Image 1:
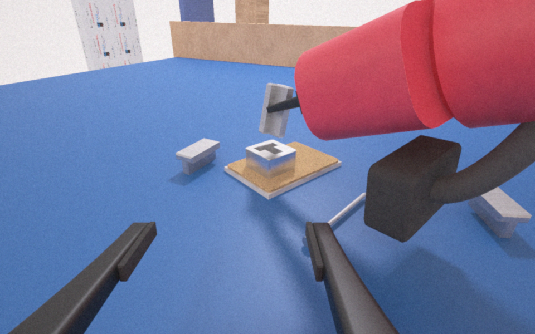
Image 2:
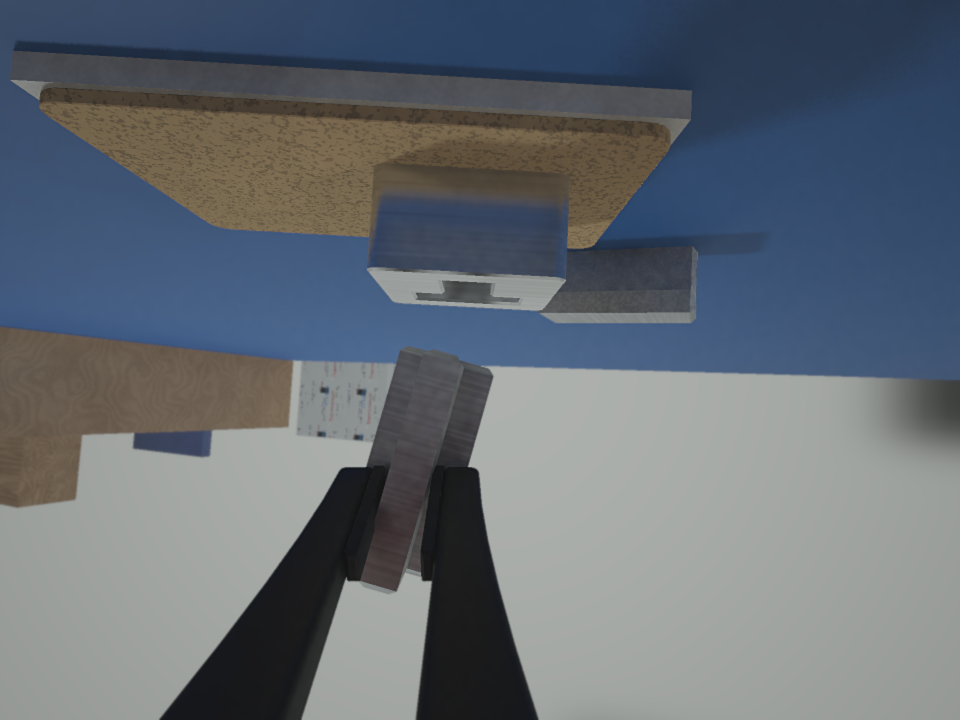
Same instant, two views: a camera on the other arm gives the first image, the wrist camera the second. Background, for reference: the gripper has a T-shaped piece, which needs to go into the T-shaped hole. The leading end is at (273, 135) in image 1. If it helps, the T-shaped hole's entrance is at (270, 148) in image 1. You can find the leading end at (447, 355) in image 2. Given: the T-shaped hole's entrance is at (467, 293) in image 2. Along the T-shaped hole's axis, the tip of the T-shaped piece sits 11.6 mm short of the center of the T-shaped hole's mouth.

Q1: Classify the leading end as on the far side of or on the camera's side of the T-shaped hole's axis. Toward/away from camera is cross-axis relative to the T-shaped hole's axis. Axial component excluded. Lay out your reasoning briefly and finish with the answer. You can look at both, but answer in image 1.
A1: Image 1: leading end at (273, 135), T-shaped hole at (270, 148)
Image 2: leading end at (447, 355), T-shaped hole at (467, 293)
Let g be the gap along the axis, d the offset away from image 1's camera, and s the offset to the right in image 1
s ≈ 2.1 mm
In image 1 it looks 11.5 mm out along the axis: 0.92 g + 0.4 d = 11.5
In image 2 it looks -2.9 mm across the axis (right is positive): -0.66 d - 0.75 s = -2.9
Solving: g = 11.6 mm, d = 2.0 mm
Final answer: far side

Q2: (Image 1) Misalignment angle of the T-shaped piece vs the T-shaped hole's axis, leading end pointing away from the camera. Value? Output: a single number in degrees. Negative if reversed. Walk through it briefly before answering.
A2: If it were straight, the T-shaped piece would be seen about 69° from end-on
It's seen about 78° from end-on
Its tail end leans 78 - 69 = 9° away from the camera, so its leading end points towards the camera
Final answer: -9

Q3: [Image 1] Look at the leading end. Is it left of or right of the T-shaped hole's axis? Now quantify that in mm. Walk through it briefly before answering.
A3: Leading end at (273, 135), T-shaped hole at (270, 148)
Gap along the axis ≈ 11.6 mm
Pushed straight in, it lands at (273, 148)
Its miss has a component of 2.5 px right
Scale that way ≈ 1.18 px/mm
Offset = 2.5 / 1.18 = 2.1 mm
Final answer: right, 2.1 mm

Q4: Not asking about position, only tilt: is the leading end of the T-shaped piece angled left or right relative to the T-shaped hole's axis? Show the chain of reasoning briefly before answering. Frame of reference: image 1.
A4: Leading end at (273, 135)
30 mm back along its center line: (280, 99)
If it were straight, that would be at (274, 99)
The difference has a component of 5.9 px right
At about 1.25 px/mm, that's 5.9 / 1.25 = 4.7 mm
Its tail end leans asin(4.7 / 30) = 9° that way, so its leading end points left
Final answer: left
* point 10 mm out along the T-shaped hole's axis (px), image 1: (271, 137)
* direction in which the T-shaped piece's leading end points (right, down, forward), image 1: [-0.18, 0.93, 0.31]
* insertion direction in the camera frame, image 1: [-0.01, 0.89, 0.46]
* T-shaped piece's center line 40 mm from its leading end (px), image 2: (385, 570)
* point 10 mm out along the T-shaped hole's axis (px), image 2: (464, 347)
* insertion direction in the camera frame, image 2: [0.05, -1.00, 0.07]
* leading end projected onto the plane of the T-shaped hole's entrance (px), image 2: (451, 292)
